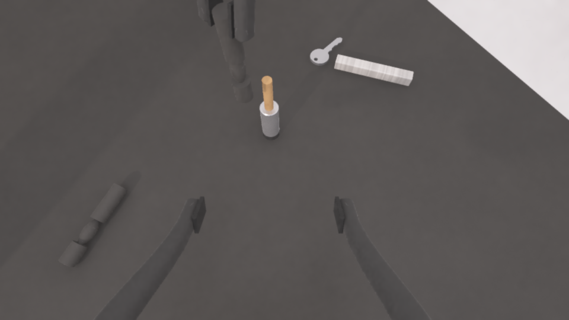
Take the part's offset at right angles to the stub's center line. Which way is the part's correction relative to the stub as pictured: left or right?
Right
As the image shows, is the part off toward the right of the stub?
No
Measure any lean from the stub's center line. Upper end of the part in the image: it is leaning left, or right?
left
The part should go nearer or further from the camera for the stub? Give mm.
Further, 11 mm.
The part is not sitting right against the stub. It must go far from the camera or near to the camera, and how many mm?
Far from the camera, by 11 mm.
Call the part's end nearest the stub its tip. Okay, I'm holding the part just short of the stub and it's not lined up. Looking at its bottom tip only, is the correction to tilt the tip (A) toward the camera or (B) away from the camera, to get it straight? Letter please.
B
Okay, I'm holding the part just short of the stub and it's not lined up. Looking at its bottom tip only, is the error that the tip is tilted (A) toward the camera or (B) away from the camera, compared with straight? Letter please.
A
